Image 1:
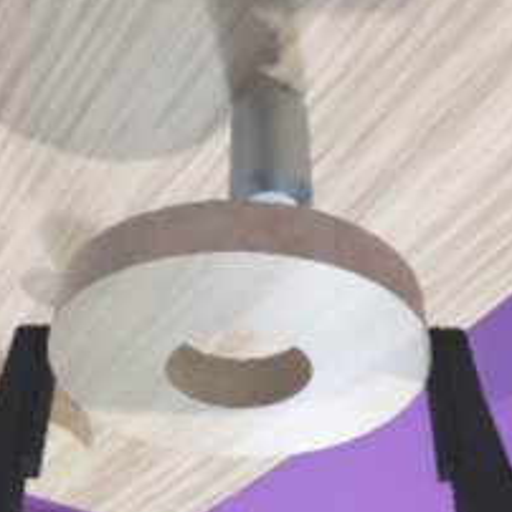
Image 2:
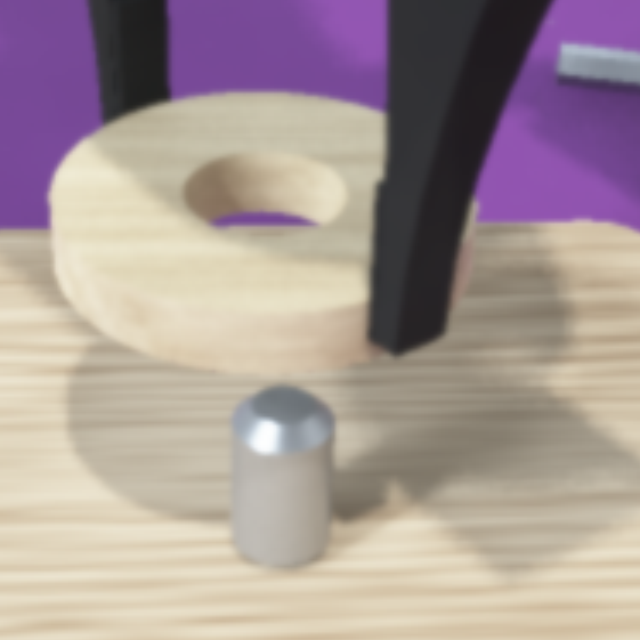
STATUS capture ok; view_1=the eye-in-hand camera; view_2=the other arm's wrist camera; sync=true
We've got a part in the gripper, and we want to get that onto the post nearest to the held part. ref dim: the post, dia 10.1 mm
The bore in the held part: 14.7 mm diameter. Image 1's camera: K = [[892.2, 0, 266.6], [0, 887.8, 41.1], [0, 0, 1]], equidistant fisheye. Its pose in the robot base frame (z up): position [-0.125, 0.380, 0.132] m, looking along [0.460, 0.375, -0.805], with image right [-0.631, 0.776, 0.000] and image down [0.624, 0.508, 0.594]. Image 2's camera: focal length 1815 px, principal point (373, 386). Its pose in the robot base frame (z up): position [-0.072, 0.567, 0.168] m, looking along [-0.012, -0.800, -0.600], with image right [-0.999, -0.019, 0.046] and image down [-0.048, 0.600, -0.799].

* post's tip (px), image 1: (270, 210)
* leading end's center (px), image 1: (240, 321)
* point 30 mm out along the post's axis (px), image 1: (271, 439)
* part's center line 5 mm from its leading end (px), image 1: (239, 360)
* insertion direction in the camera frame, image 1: [0.00, -0.59, 0.80]
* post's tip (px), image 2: (283, 404)
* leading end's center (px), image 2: (264, 253)
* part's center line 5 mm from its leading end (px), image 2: (264, 206)
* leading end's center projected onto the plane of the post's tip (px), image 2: (262, 389)
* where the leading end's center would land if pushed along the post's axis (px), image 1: (243, 211)

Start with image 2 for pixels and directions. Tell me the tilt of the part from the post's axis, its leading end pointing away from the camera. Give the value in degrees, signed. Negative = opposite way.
0

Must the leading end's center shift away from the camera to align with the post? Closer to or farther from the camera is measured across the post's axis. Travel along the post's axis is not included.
no

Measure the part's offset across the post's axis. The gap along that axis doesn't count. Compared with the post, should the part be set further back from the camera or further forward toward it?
Further forward

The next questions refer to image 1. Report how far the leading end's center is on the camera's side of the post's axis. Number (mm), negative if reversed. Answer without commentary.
0
